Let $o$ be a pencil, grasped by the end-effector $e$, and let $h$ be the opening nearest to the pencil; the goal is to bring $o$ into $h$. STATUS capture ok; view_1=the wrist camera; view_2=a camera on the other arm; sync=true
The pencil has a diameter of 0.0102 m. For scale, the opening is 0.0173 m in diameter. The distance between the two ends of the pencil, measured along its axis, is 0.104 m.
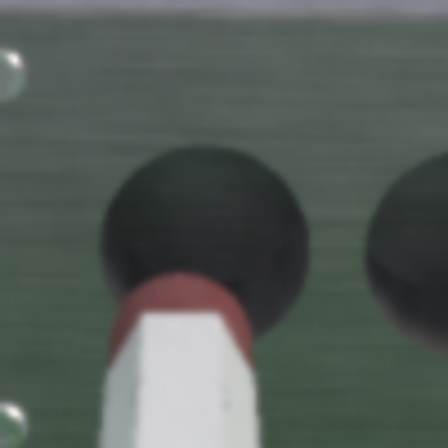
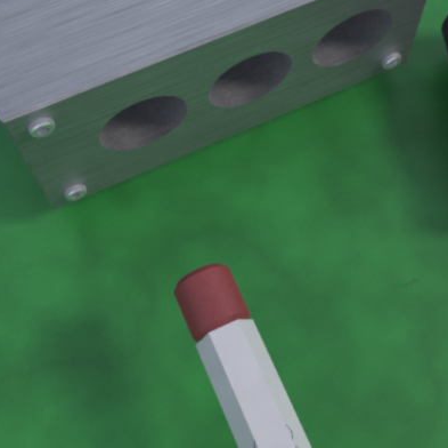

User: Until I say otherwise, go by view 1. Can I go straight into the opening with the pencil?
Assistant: Yes. It's lined up and straight, so slide it straight in.
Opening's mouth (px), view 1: (204, 250)
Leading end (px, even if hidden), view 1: (180, 339)
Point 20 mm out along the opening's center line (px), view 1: (205, 306)
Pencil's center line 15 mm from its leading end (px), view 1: (180, 392)
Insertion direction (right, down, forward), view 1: [-0.02, -0.33, 0.94]
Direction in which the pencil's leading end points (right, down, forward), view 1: [-0.02, -0.33, 0.94]
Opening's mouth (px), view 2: (144, 124)
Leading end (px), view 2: (199, 275)
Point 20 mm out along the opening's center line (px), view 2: (185, 217)
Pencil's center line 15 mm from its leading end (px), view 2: (235, 358)
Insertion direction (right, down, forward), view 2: [-0.41, -0.80, 0.43]
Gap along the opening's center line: 31 mm
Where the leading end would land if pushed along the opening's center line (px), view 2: (134, 127)
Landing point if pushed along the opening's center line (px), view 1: (181, 250)
